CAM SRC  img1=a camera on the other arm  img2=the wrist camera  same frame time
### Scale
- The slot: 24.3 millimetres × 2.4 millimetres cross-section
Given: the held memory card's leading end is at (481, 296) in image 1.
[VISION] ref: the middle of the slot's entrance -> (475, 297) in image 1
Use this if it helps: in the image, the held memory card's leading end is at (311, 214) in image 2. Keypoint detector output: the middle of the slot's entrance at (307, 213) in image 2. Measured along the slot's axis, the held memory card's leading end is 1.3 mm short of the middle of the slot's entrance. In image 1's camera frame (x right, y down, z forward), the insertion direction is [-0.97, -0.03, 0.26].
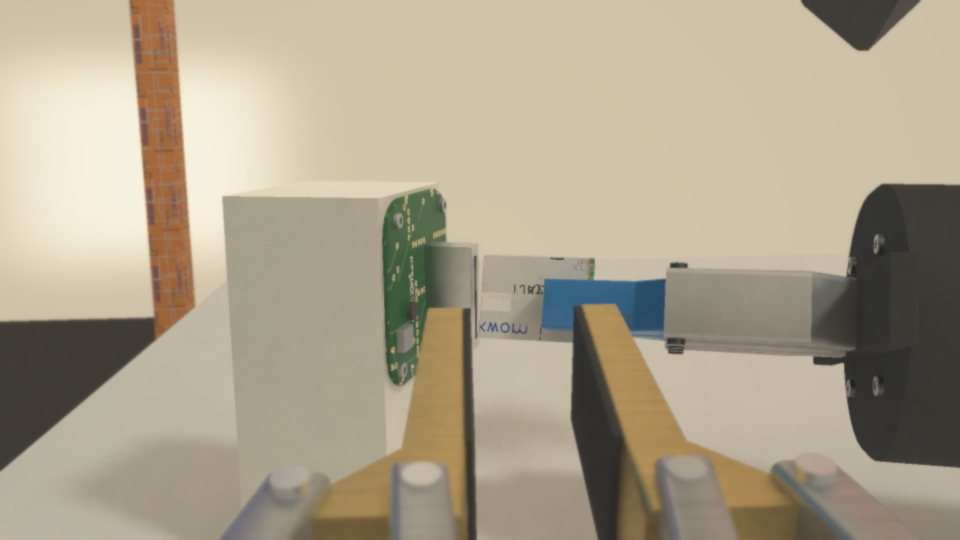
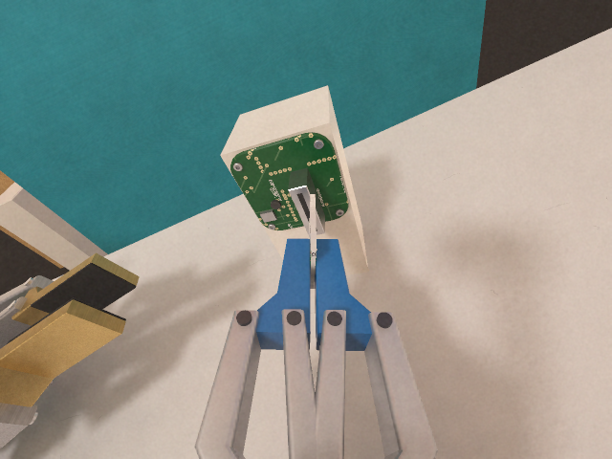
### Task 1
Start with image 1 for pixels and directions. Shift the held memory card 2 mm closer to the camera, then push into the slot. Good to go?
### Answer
Not yet. Twist the held memory card 19° counterclockwise, as seen from its rear end. Then make that move, and guide it straight in.
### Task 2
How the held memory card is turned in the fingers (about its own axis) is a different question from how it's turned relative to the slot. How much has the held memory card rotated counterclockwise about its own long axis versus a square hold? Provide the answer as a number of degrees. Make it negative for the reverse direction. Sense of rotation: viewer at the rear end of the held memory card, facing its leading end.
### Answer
0
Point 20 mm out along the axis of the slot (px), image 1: (544, 300)
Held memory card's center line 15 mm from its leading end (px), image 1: (533, 298)
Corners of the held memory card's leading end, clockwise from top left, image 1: (483, 254), (485, 255), (479, 338), (478, 337)
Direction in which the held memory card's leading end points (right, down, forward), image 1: [-0.97, -0.04, 0.22]
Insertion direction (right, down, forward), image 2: [0.05, -0.73, 0.69]
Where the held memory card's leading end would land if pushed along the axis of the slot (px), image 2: (312, 212)
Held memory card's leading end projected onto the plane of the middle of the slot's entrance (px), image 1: (477, 296)
